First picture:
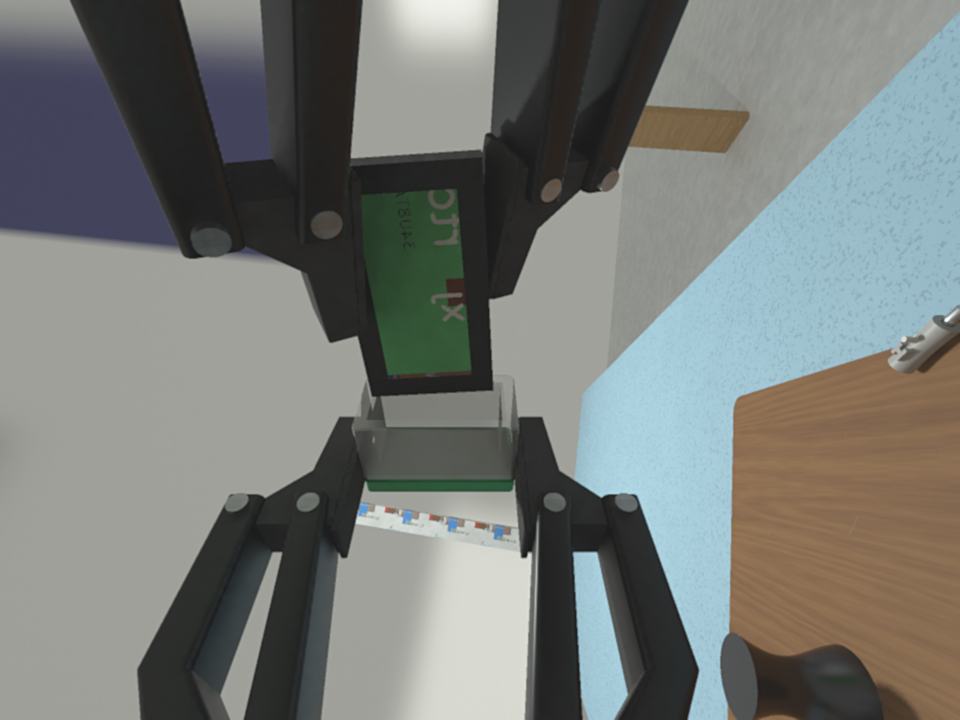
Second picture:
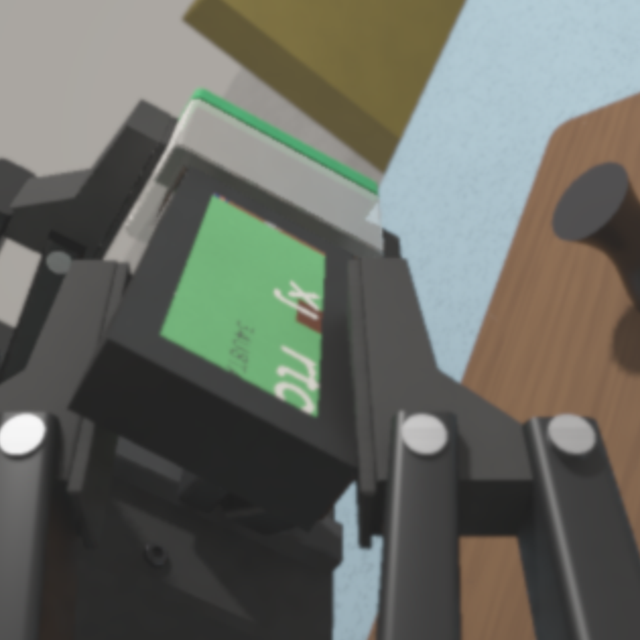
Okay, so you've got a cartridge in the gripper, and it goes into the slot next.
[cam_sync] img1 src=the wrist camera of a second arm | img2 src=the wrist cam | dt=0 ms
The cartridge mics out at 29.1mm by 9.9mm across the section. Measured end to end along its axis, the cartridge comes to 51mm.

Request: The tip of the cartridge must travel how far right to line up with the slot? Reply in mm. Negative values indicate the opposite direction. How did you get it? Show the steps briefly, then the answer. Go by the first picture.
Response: Tip at (434, 381), slot at (437, 400)
Gap along the axis ≈ 3.0 mm
Pushed straight in, it lands at (434, 391)
Its miss has a component of 2.5 px left
Scale that way ≈ 4.04 px/mm
Offset = 2.5 / 4.04 = 0.6 mm
Final answer: 0.6
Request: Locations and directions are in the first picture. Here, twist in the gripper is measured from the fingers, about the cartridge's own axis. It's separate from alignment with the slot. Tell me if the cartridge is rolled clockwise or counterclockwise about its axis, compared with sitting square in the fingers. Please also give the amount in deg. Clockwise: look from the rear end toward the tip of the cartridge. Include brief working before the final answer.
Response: Across its tip, its midline runs from (375, 385) to (492, 378)
Square in the fingers, that would run from (378, 403) to (484, 362)
So it's rolled about 31° clockwise
Final answer: clockwise, 31°
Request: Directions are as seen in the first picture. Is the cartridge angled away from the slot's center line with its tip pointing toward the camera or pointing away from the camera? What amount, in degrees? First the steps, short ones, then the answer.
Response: If it were straight, the cartridge would be seen about 49° from end-on
It's seen about 55° from end-on
Its rear end leans 55 - 49 = 6° away from the camera, so its tip points toward the camera
Final answer: toward, 6°
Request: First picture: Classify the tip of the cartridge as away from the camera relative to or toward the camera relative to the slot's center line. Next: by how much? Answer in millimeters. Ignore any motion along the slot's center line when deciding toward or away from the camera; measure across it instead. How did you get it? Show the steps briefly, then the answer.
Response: The first picture: tip at (434, 381), slot at (437, 400)
The second picture: tip at (256, 235), slot at (254, 243)
Let g be the gap along the axis, d the offset away from the first picture's camera, and s the offset to the right in the first picture
s ≈ -0.6 mm
In the first picture it looks 4.6 mm out along the axis: 0.73 g + 0.69 d = 4.6
In the second picture it looks -1.3 mm out along the axis: 0.53 g - 0.82 d + 0.2 s = -1.3
Solving: g = 3.1 mm, d = 3.4 mm
Final answer: away, 3.4 mm
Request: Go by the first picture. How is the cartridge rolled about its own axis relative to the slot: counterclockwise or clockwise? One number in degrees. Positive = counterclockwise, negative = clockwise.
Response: 0
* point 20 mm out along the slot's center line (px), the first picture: (433, 333)
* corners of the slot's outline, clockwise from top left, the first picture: (378, 384), (500, 384), (502, 417), (369, 417)
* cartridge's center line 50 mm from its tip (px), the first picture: (404, 163)
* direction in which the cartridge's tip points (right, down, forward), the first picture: [0.06, 0.84, 0.54]
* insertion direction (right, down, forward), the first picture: [0.00, 0.78, 0.62]
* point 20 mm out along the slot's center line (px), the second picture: (241, 317)
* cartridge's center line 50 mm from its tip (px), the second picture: (212, 433)
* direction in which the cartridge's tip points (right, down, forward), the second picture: [0.06, -0.31, 0.95]
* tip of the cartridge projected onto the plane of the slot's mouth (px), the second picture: (258, 225)
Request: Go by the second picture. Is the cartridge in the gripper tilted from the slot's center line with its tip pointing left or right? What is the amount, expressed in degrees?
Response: right, 1°
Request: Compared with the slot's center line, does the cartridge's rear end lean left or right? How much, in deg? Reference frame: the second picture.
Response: left, 1°
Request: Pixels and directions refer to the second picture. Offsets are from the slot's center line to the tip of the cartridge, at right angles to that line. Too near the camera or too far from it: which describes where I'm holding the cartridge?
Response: Too near the camera.
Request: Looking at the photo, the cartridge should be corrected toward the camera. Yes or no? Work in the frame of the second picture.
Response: No
